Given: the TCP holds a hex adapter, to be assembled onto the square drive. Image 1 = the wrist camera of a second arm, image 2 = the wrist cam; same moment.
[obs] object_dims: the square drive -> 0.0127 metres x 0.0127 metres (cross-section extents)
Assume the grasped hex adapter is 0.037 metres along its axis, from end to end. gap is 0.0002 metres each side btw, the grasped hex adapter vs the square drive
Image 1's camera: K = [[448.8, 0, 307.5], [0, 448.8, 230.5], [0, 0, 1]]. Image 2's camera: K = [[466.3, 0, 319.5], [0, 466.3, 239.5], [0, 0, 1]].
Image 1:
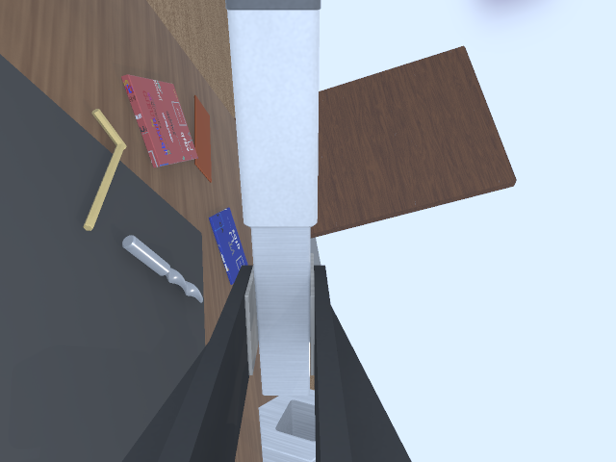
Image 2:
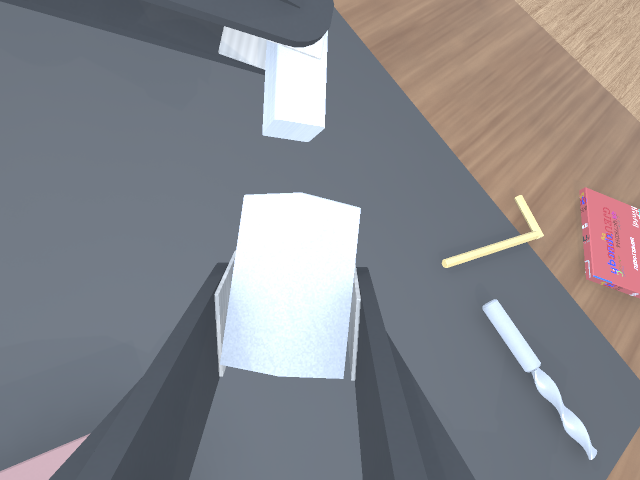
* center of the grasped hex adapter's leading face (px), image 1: [302, 419]
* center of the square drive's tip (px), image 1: [286, 377]
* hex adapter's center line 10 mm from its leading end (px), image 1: [303, 443]
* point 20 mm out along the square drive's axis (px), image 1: [288, 425]
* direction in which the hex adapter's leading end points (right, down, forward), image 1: [-0.02, -0.92, -0.39]
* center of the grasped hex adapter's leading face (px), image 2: [303, 208]
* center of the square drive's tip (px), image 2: [292, 131]
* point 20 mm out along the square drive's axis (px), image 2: [289, 211]
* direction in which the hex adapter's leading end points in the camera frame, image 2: [0.11, -0.98, 0.16]
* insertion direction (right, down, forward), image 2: [0.03, -0.99, 0.11]
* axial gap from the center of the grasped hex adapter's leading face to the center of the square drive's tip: 19.8 mm
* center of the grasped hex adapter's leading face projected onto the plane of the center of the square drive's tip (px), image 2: [306, 127]
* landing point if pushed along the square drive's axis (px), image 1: [302, 371]

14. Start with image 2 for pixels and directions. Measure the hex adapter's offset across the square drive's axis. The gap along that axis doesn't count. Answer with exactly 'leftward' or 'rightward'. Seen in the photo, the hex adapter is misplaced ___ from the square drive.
rightward

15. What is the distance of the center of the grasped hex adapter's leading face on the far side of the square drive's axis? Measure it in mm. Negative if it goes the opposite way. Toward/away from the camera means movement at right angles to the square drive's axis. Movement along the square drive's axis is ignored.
-3.5

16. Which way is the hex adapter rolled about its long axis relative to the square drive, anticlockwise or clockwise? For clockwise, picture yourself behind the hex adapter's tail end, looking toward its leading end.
anticlockwise

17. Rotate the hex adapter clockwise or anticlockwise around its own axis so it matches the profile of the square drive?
clockwise

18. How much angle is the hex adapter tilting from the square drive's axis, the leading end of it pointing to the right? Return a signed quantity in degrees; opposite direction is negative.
4.8

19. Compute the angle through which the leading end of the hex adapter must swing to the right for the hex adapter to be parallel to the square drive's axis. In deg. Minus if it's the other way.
-4.8

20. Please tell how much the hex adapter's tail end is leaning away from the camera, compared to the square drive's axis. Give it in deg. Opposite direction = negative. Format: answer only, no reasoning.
-2.6

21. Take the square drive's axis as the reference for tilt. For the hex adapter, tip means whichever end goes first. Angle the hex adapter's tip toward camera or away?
toward
